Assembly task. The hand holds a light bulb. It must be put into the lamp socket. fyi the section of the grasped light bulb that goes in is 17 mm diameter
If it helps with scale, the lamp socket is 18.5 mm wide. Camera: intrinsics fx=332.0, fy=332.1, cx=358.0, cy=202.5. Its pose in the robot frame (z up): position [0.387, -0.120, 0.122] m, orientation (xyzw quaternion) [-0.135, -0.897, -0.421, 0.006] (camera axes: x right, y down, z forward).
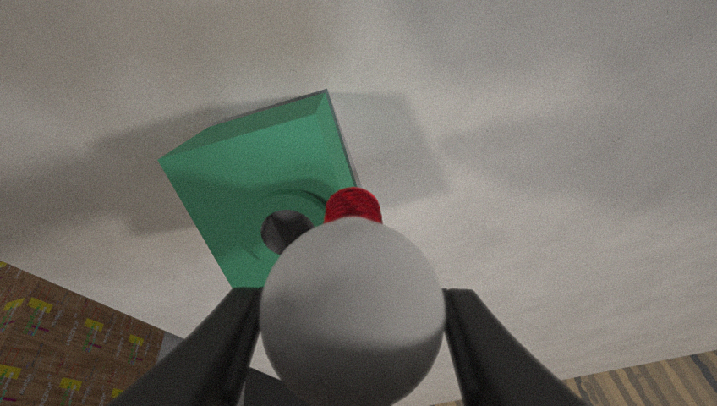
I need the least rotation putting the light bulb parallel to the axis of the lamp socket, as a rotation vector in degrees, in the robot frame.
[3, -1, -1]
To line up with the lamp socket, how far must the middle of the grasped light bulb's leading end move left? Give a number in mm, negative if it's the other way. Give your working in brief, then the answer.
Leading end at [353, 210], lamp socket at [288, 234]
Gap along the axis ≈ 6.0 mm
Pushed straight in, it lands at [353, 201]
Its miss has a component of 57.9 px right
Scale that way ≈ 3.08 px/mm
Offset = 57.9 / 3.08 = 18.8 mm
Answer: 18.8
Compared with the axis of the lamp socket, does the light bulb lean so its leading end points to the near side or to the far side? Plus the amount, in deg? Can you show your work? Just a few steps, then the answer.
If it were straight, the light bulb would be seen about 28° from end-on
It's seen about 31° from end-on
Its tail end leans 31 - 28 = 3° to the far side, so its leading end points to the near side
Answer: Near side, 3 degrees
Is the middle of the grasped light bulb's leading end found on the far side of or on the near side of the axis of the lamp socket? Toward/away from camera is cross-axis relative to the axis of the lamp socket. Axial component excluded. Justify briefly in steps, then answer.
Leading end at [353, 210], lamp socket at [288, 234]
Gap along the axis ≈ 6.0 mm
Pushed straight in, it lands at [353, 201]
Its miss has a component of 42.9 px to the near side
Scale that way ≈ 2.66 px/mm
Offset = 42.9 / 2.66 = 16.1 mm
Answer: Near side
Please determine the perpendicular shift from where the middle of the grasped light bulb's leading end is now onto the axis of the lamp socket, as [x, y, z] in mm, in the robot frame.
[24.0, 5.4, 2.3]
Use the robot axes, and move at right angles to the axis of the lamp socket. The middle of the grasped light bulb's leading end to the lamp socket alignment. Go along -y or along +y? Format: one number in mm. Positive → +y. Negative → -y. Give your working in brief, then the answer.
Move right ≈ -18.8 mm, along [-0.89, 0.41, 0.18]
Move to the far side ≈ 16.1 mm, along [0.45, 0.82, 0.35]
y: -18.8 × 0.41 + 16.1 × 0.82 = 5.5 mm
Answer: 5.5
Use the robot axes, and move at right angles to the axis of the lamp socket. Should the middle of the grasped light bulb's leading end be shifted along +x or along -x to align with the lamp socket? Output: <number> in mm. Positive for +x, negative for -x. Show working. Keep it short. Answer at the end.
Move right ≈ -18.8 mm, along [-0.89, 0.41, 0.18]
Move to the far side ≈ 16.1 mm, along [0.45, 0.82, 0.35]
x: -18.8 × -0.89 + 16.1 × 0.45 = 24.0 mm
Answer: 24.0
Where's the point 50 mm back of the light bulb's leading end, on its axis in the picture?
[352, 361]
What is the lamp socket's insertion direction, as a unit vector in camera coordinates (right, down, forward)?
[-0.02, -0.45, 0.89]
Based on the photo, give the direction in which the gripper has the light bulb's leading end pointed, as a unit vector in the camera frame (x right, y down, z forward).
[-0.01, -0.50, 0.86]
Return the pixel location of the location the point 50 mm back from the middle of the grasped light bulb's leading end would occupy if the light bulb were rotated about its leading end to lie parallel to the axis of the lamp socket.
[354, 350]
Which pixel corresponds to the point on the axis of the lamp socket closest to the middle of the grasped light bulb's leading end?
[285, 244]
